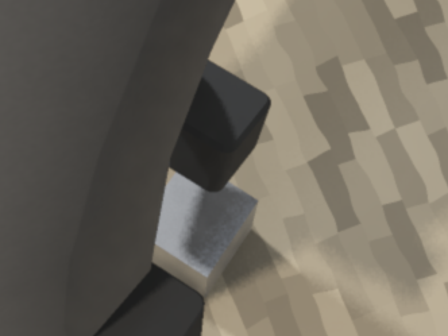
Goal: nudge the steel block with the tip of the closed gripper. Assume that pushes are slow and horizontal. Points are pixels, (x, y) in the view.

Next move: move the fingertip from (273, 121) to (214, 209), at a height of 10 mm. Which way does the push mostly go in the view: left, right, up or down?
down

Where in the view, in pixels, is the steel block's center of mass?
(196, 229)

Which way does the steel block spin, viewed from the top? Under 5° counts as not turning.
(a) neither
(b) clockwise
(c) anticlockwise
a
